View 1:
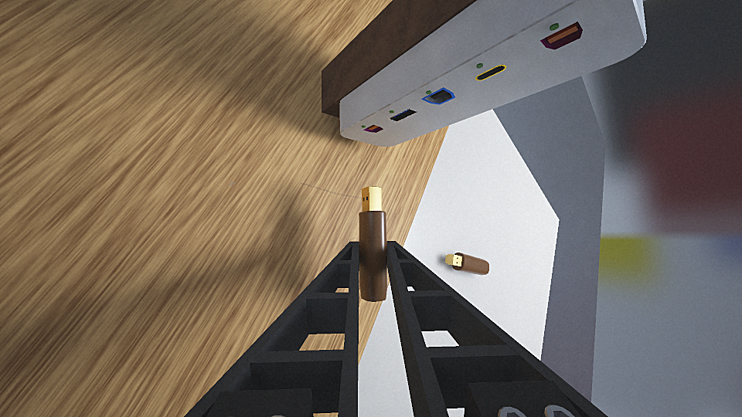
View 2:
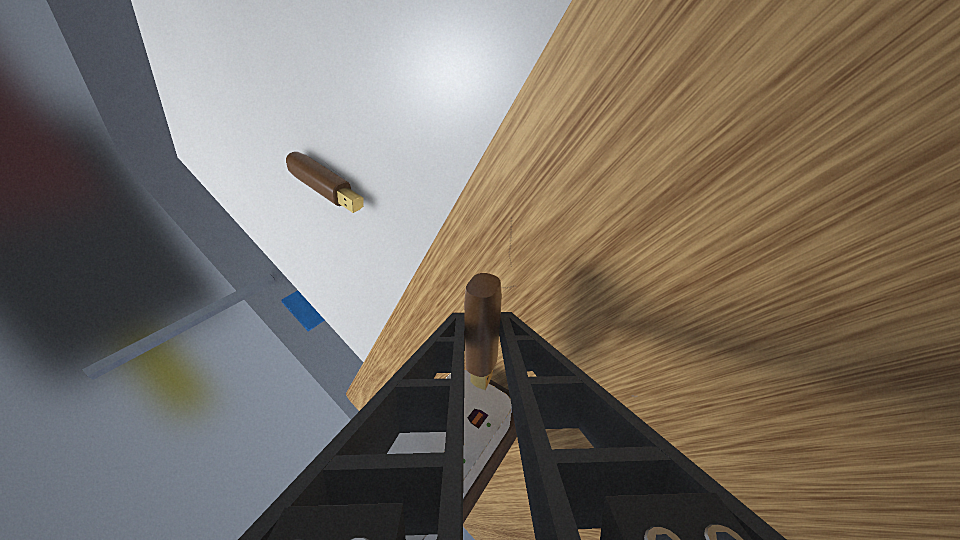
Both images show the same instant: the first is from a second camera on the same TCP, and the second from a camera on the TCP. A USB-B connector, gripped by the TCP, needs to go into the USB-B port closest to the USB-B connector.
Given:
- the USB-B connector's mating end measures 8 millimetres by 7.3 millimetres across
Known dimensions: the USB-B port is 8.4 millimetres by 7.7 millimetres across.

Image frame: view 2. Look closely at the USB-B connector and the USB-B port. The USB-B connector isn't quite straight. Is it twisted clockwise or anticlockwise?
anticlockwise
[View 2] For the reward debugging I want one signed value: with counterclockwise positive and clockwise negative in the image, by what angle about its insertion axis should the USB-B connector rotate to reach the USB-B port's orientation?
-11°
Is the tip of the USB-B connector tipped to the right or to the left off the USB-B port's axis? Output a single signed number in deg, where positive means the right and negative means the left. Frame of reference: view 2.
0
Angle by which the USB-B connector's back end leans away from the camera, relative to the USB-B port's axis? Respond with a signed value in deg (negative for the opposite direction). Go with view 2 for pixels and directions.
0
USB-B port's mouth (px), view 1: (373, 129)
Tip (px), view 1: (371, 187)
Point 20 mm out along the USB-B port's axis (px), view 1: (374, 168)
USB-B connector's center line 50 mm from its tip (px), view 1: (373, 291)
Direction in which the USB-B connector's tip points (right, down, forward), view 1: [-0.01, -1.00, 0.09]
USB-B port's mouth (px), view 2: (477, 417)
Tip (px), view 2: (481, 380)
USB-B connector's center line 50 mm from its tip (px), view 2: (483, 292)
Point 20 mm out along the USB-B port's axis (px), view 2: (477, 393)
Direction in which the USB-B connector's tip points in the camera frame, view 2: [-0.01, 0.80, 0.60]
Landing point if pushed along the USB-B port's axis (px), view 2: (480, 417)
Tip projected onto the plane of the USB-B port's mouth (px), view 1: (371, 129)
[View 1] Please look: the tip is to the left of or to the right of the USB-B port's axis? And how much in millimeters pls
Left, 1.4 mm
